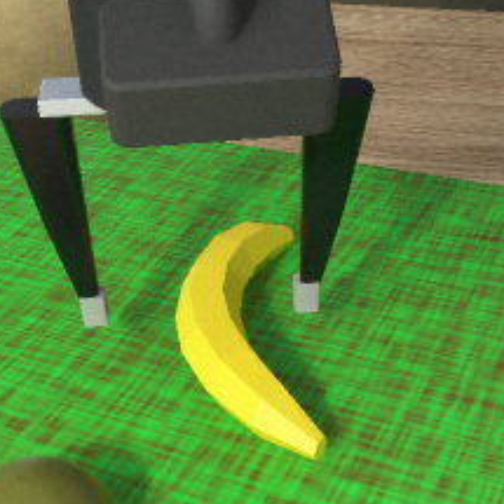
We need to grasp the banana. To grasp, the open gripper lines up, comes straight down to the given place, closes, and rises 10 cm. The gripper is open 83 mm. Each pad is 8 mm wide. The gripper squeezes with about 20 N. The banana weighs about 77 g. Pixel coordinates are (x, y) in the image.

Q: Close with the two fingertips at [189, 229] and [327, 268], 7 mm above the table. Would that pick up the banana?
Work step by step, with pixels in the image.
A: Way in: clear.
The fingers overlap it by 14 mm from their tips.
Width at the pads: 23 mm
Once gripped, the pads press on it head-on.
Weight: about 77 g
Center of mass: [230, 316], 71 mm horizontally from the middle of where it's gripped
The pads can hold that.
Answer: Yes
